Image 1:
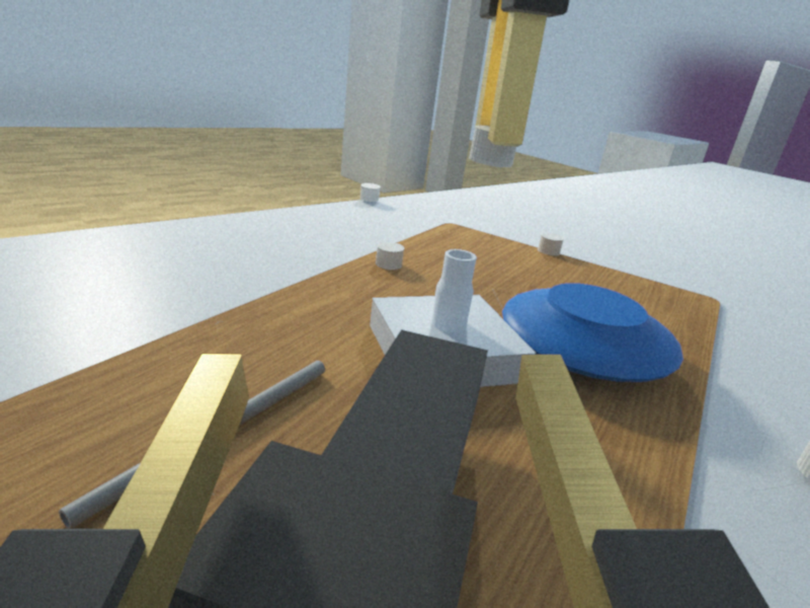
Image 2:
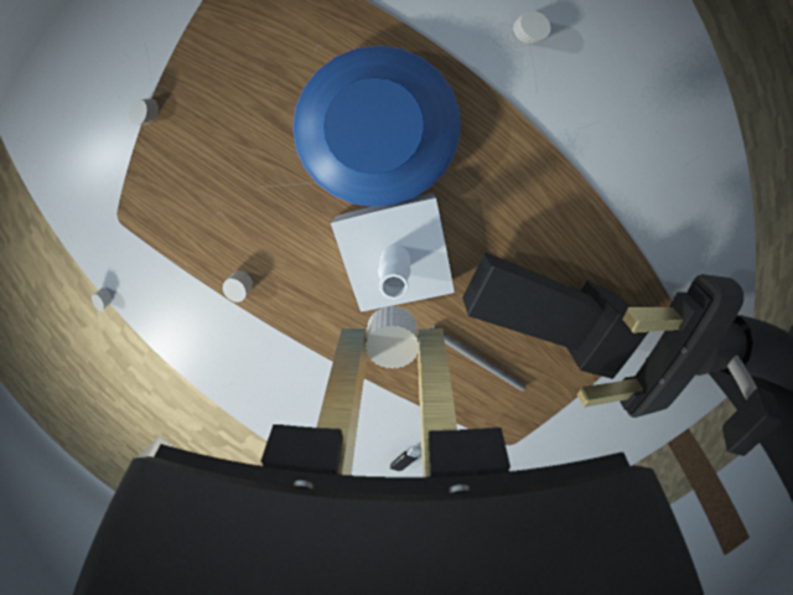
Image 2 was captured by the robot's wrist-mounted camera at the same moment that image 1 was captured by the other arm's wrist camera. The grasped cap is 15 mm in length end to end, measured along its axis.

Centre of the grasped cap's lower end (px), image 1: [490, 161]
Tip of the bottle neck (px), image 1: [460, 254]
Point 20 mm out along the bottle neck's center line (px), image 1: [467, 217]
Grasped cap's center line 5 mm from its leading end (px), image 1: [492, 150]
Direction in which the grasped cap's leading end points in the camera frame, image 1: [-0.15, 0.88, 0.45]
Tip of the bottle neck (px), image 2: [393, 287]
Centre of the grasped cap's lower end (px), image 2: [392, 327]
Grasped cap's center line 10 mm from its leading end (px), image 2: [392, 341]
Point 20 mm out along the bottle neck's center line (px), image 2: [392, 305]
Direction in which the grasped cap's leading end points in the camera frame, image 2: [-0.03, -0.47, 0.88]
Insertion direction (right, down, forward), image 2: [-0.01, -0.49, 0.87]
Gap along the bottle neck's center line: 48 mm
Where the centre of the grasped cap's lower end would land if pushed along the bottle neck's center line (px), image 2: [394, 277]
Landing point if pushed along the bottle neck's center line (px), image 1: [473, 256]
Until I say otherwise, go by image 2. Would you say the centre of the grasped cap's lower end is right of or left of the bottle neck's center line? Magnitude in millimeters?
0 mm
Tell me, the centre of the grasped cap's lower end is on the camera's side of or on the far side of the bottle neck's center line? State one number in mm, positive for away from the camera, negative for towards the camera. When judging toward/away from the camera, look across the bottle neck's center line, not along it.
-6
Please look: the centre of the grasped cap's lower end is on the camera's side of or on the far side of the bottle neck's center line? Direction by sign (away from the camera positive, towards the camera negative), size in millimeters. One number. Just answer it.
-6
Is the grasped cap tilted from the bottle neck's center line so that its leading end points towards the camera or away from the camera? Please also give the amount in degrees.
2° away
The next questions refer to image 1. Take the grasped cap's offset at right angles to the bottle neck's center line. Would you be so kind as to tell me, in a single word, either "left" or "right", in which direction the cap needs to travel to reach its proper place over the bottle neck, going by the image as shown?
left
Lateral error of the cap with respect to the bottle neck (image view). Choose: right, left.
Right
